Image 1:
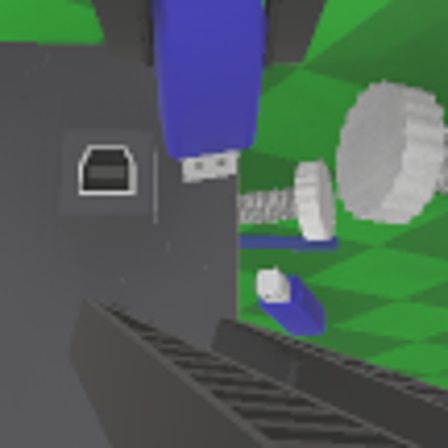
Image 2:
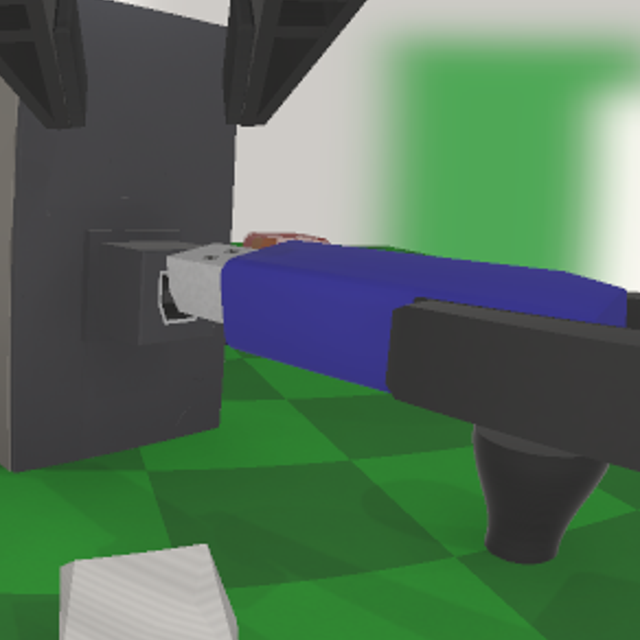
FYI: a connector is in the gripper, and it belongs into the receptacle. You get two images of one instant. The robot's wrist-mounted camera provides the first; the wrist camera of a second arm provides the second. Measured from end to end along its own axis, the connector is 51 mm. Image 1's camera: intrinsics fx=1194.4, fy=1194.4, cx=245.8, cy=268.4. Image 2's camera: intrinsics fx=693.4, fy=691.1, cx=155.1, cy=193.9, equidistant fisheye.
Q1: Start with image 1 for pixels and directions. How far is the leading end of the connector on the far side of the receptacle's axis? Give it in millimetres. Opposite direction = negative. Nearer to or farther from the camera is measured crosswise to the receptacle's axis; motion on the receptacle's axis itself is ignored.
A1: -9
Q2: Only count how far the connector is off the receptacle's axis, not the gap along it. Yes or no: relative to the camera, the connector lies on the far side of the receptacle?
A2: No
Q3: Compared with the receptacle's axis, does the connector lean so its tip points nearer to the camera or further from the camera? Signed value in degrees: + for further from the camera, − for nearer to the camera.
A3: 0
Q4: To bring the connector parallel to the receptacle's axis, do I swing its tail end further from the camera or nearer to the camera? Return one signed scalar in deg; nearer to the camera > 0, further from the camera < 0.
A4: 0
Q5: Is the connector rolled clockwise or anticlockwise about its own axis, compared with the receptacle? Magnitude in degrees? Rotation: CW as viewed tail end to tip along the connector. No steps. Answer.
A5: 10° anticlockwise
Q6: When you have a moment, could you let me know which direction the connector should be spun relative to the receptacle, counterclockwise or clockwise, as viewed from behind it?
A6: Clockwise
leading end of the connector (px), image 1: (206, 157)
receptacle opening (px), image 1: (106, 170)
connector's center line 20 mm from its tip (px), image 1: (207, 99)
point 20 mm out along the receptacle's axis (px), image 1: (97, 121)
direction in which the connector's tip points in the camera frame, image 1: [-0.04, 0.31, 0.95]
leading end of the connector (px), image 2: (192, 277)
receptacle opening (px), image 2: (181, 296)
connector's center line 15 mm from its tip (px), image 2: (281, 296)
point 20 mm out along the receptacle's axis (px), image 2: (268, 317)
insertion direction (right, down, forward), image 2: [-0.61, -0.04, 0.79]
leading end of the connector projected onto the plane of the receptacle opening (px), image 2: (94, 256)
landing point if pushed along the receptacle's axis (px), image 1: (206, 209)
